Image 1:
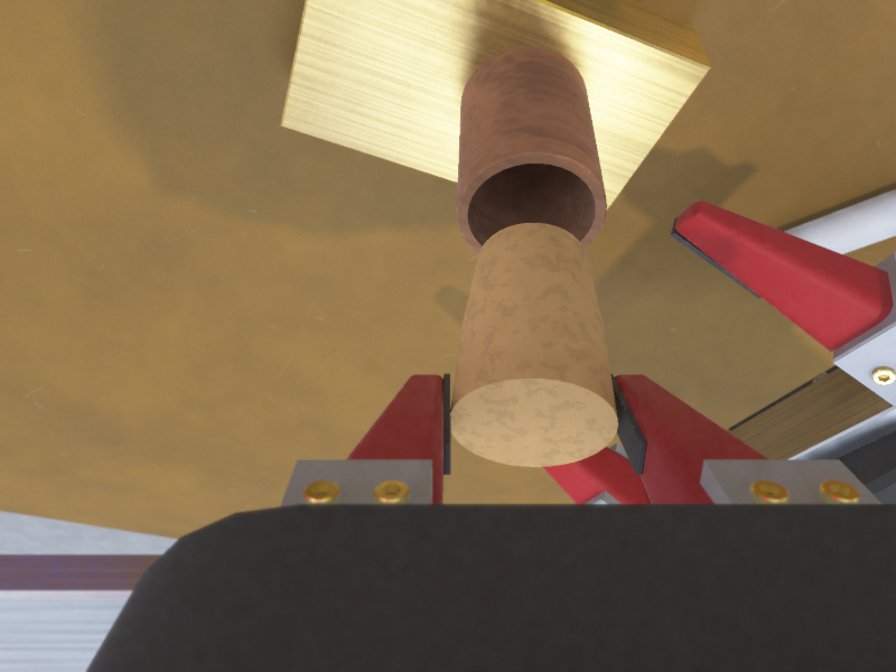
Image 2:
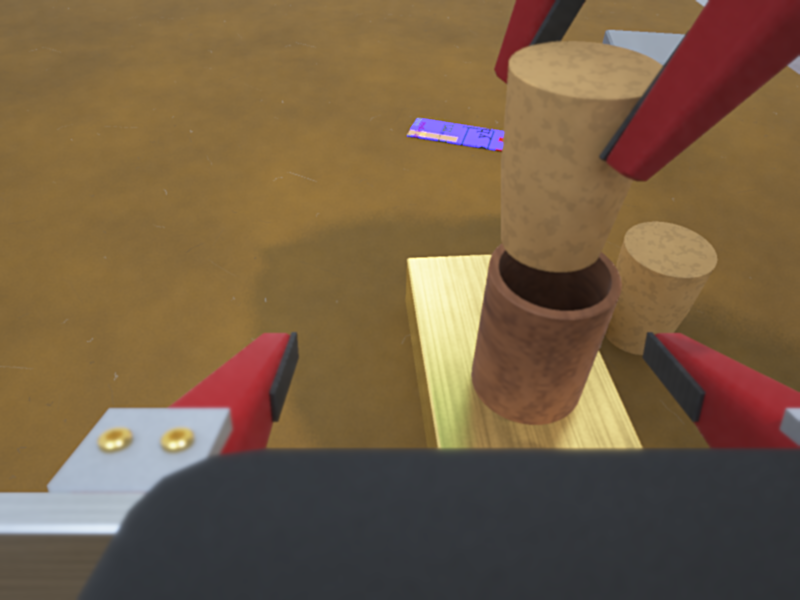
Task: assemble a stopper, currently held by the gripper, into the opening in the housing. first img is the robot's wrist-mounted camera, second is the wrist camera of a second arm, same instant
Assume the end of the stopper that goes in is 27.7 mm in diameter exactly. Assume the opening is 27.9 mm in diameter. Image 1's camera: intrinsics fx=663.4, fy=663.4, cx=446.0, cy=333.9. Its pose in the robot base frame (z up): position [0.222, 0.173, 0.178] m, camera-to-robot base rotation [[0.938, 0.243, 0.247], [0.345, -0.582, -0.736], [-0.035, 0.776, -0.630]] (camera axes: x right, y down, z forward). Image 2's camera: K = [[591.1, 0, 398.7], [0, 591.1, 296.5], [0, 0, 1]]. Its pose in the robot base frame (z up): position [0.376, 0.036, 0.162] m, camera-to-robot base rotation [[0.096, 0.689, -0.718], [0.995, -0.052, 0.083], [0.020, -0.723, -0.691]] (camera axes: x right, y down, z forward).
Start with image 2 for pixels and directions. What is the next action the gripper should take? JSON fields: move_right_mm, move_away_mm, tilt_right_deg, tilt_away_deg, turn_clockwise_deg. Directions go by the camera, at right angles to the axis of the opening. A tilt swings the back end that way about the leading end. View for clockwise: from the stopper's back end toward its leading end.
{"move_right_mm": 2.7, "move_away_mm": 2.7, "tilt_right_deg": 2, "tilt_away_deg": -2, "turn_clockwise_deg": 0}
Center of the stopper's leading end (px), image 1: [531, 263]
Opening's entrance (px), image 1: [531, 216]
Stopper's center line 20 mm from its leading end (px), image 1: [531, 336]
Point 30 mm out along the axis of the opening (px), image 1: [538, 320]
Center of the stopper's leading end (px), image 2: [550, 241]
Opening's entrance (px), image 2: [554, 271]
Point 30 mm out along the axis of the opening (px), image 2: [582, 166]
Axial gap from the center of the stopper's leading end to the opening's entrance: 10.9 mm
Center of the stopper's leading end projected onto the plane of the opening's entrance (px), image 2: [541, 275]
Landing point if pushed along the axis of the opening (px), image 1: [529, 229]
